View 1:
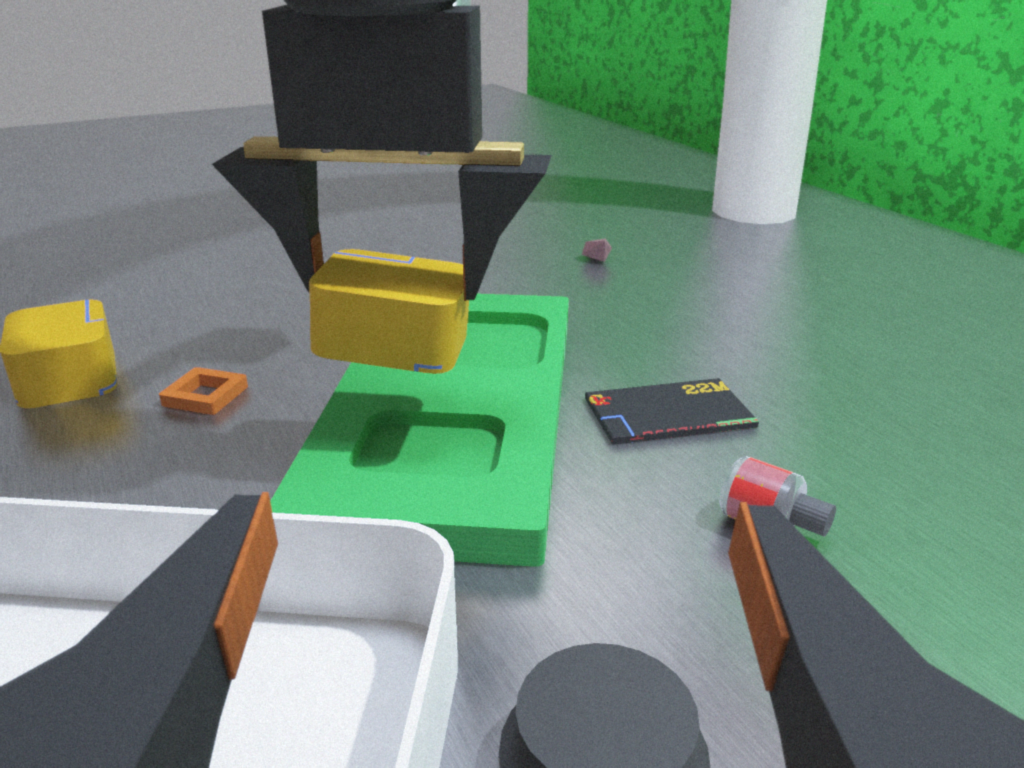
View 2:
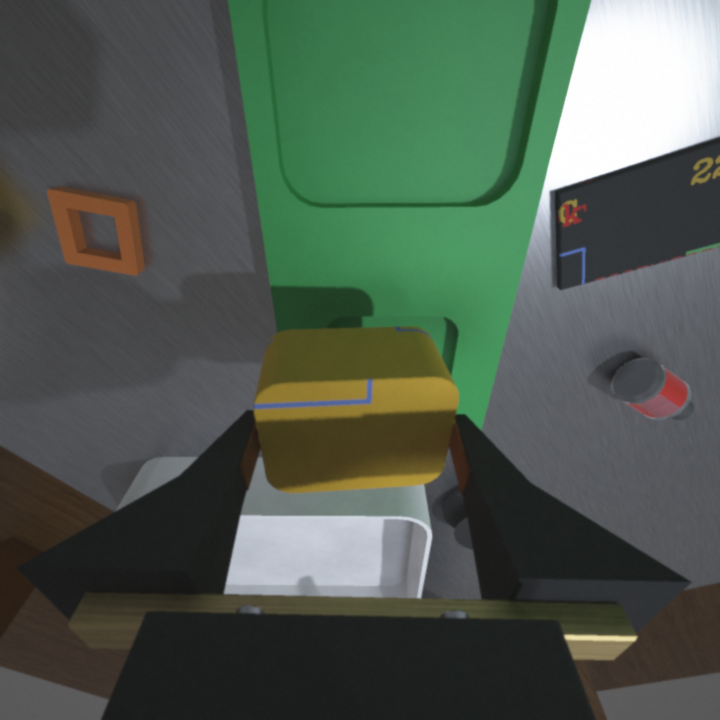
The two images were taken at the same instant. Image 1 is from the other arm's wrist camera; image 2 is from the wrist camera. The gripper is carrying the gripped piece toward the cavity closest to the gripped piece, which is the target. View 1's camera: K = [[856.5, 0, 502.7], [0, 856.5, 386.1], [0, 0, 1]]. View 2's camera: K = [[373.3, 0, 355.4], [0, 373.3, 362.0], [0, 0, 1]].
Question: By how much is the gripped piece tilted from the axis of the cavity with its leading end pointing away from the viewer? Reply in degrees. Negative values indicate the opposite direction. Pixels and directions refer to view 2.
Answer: 0.3
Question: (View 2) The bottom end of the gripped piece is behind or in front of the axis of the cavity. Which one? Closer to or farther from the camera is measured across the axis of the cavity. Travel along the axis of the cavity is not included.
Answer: in front
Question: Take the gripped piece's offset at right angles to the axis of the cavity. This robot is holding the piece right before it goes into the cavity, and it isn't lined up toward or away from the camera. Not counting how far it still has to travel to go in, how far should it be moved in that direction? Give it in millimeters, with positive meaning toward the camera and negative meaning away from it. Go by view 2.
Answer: -16.2 mm
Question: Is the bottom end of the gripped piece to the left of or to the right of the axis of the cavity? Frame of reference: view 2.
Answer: left
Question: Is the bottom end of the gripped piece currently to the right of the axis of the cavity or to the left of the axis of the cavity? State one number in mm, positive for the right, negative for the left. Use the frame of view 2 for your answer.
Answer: -15.7
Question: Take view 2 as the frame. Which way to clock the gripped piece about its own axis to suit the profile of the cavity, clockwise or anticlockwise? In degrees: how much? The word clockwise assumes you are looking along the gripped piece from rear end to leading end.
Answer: anticlockwise, 1.3°
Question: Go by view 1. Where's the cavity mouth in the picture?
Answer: [429, 441]
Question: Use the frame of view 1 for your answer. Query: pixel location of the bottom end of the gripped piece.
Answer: [391, 341]
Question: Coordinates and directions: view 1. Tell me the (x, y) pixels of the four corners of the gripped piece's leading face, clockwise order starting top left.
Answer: [338, 310], [469, 329], [450, 377], [304, 355]
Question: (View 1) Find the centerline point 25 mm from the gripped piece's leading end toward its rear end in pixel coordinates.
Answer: [393, 282]
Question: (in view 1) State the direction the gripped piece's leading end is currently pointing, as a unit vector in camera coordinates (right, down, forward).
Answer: [-0.09, 0.88, 0.47]
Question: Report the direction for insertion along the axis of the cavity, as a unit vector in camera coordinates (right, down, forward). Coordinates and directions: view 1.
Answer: [0.01, 0.88, 0.48]
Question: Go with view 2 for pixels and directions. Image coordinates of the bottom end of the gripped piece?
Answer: [350, 382]
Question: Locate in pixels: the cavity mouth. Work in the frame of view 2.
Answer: [389, 361]
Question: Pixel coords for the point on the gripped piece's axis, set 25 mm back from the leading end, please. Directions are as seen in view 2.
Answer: [356, 434]
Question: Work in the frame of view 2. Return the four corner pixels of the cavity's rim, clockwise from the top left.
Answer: [323, 316], [461, 316], [447, 400], [328, 400]
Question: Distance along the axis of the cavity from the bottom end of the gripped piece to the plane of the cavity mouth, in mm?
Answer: 35.2 mm
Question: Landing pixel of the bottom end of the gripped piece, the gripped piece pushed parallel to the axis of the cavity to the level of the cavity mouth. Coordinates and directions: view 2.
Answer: [352, 331]
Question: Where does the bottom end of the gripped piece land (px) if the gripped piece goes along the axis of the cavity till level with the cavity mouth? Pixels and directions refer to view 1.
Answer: [396, 419]
